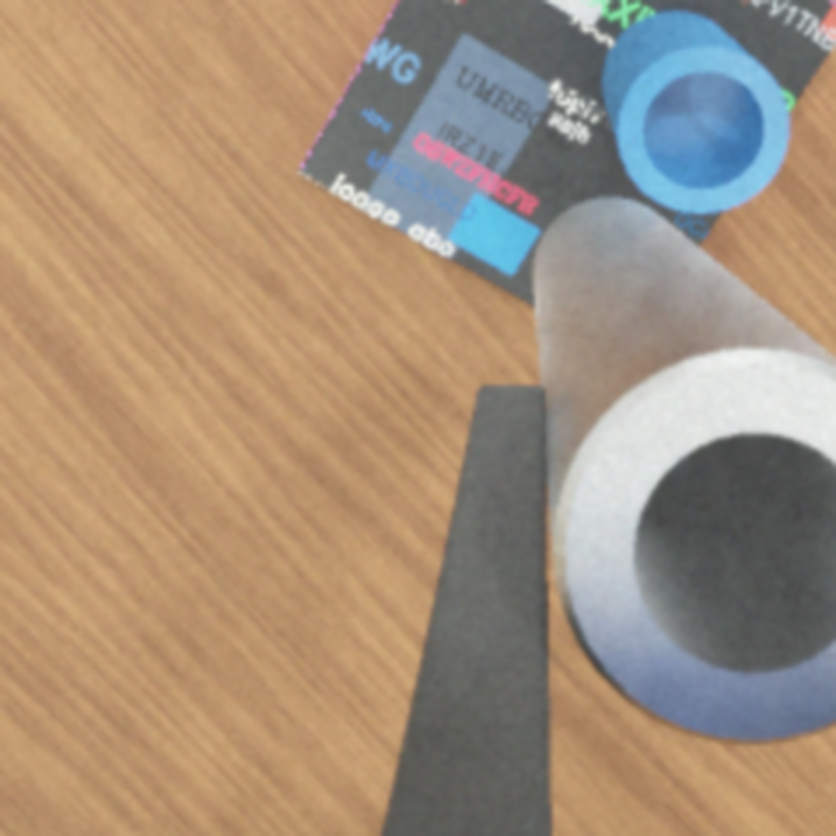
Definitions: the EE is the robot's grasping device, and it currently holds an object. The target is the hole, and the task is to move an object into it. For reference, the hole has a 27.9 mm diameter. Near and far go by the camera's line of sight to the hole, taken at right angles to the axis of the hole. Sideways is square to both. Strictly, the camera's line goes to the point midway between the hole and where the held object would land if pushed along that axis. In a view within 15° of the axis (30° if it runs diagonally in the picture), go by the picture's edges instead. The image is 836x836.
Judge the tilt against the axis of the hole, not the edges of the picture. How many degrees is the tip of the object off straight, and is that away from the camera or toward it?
11°, away from the camera
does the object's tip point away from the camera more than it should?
yes
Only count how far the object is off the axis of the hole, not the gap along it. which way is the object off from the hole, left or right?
left
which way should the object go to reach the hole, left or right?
right
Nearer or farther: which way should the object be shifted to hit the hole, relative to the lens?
Nearer
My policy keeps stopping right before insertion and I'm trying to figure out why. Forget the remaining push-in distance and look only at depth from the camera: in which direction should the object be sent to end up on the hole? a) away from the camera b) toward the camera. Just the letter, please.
b
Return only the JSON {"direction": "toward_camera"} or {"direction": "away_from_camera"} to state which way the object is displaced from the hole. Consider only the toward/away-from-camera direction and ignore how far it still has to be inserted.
{"direction": "away_from_camera"}
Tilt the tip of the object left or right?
Right
